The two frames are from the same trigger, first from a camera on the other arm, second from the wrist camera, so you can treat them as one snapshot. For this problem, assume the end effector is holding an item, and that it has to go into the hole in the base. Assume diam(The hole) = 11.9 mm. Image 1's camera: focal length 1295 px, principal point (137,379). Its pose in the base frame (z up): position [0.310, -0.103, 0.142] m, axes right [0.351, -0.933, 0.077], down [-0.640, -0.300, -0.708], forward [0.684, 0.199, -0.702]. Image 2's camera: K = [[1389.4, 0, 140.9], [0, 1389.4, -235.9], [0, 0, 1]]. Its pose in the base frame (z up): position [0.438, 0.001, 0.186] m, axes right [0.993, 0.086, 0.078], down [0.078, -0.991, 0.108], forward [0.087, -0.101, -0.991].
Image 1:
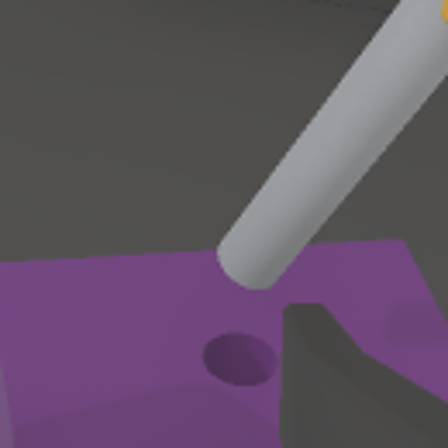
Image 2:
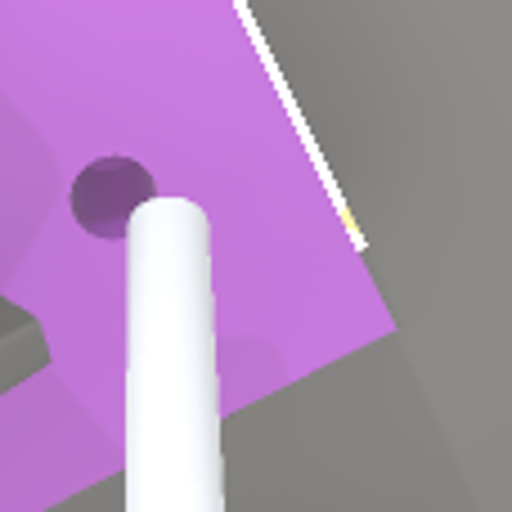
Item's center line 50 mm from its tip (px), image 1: (438,19)
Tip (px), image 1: (247,262)
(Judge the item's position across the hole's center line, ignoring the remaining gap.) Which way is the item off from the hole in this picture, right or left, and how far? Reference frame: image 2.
Right, 6.3 mm
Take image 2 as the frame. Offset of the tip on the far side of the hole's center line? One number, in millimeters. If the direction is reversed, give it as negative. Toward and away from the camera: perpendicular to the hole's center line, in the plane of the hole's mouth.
-1.1
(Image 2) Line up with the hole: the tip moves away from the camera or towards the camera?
Away
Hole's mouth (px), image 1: (240,358)
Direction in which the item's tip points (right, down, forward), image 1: [-0.40, 0.52, 0.75]
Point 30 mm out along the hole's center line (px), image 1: (269,203)
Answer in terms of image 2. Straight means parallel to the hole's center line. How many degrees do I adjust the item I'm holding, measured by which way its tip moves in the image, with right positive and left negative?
-8°
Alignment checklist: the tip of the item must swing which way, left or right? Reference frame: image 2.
left
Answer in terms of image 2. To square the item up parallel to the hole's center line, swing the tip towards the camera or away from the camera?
Away
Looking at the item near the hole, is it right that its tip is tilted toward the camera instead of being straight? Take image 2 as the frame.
Yes
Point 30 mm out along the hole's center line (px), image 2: (129,307)
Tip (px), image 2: (168,226)
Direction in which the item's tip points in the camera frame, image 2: [0.00, -0.46, 0.89]
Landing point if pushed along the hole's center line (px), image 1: (235,330)
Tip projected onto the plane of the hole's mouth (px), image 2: (158,181)
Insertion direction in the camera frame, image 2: [-0.08, -0.11, 0.99]
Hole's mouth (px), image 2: (113,197)
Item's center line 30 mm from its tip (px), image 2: (173,438)
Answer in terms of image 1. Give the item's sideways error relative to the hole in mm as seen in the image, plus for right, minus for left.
-1.5 mm
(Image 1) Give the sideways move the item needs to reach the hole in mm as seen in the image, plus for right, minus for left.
+1.5 mm
